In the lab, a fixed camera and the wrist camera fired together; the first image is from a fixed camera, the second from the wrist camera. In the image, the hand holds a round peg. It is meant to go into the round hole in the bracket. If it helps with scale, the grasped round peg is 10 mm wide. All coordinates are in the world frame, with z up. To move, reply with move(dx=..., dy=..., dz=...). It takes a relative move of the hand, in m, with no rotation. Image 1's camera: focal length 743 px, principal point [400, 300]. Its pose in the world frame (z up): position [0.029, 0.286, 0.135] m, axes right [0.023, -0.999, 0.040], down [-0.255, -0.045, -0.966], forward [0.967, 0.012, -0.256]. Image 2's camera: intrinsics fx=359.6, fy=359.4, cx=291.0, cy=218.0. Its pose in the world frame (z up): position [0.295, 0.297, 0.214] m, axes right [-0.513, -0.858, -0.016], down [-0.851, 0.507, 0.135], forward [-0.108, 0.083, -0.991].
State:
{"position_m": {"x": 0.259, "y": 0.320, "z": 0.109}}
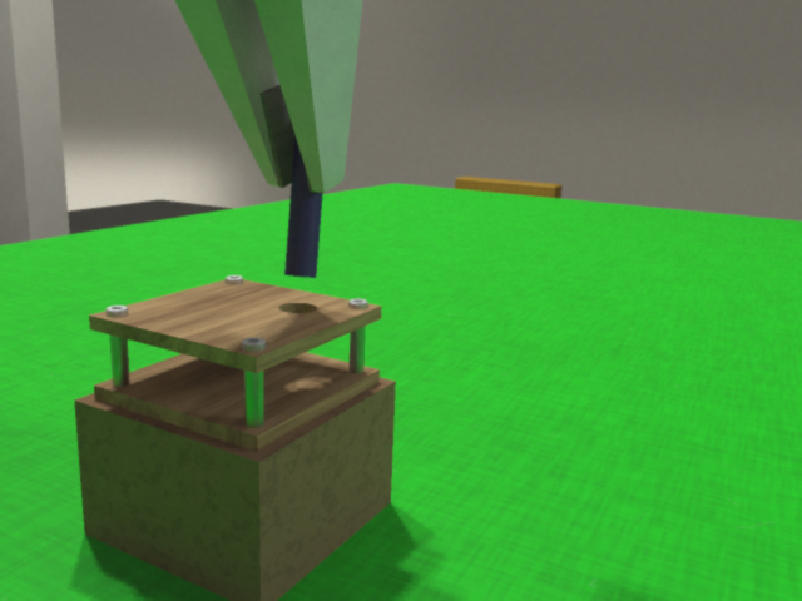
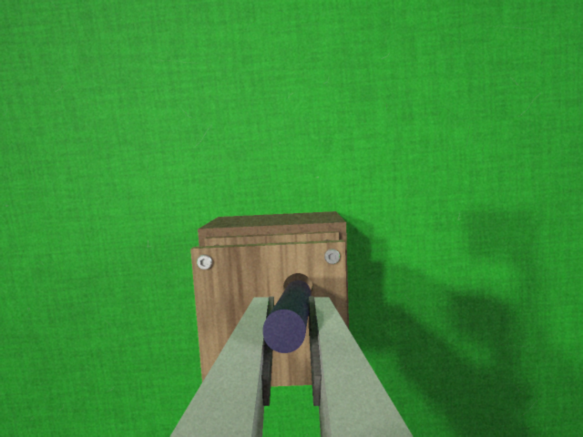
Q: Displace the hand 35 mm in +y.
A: move(dx=0.000, dy=0.035, dz=0.000)
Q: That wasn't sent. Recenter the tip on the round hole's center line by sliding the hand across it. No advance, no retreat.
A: move(dx=-0.001, dy=0.001, dz=0.000)
